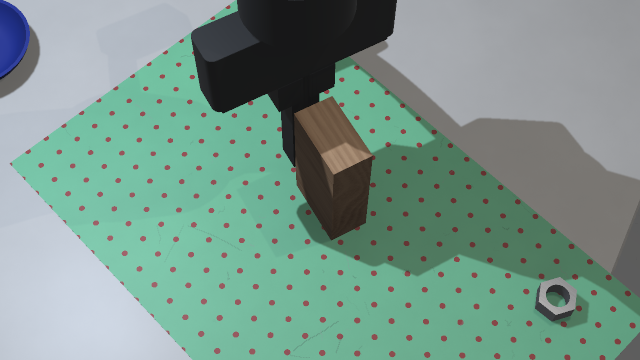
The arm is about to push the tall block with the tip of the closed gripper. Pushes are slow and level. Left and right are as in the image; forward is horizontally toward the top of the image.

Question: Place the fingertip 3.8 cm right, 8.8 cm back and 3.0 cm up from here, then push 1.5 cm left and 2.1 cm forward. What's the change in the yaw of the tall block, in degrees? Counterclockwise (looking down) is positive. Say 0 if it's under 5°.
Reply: -8

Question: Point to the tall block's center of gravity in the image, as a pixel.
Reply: [331, 171]
